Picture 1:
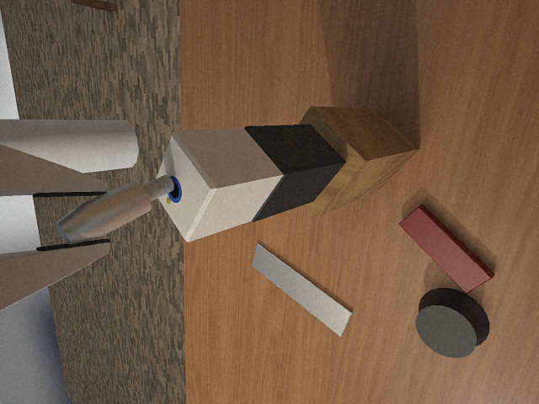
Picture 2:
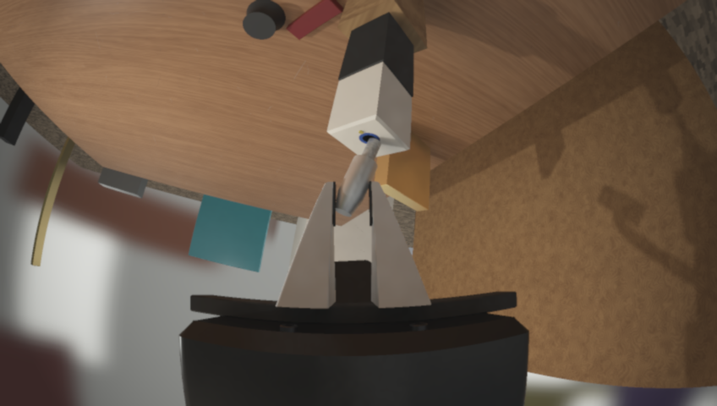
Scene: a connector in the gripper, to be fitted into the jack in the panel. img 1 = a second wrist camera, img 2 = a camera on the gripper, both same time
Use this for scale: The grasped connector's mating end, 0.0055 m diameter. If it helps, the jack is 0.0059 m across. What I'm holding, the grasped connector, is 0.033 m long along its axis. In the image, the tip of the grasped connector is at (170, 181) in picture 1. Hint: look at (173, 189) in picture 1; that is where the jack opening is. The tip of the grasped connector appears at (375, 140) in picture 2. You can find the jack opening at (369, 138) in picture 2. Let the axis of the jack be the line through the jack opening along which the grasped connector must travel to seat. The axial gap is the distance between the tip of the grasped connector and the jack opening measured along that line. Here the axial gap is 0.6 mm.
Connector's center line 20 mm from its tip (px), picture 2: (356, 181)
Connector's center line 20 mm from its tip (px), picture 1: (112, 210)
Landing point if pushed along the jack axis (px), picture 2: (375, 139)
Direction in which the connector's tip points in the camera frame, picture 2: [0.38, -0.87, 0.32]
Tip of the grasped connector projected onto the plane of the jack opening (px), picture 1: (172, 181)
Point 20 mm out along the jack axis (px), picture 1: (110, 201)
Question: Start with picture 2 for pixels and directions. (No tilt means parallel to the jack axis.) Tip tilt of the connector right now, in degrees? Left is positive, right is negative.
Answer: -14.8°
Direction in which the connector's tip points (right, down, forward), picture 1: [0.61, -0.44, 0.66]
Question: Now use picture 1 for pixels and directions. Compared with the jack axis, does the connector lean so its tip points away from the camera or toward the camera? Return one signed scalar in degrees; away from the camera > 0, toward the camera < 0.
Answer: -1.2
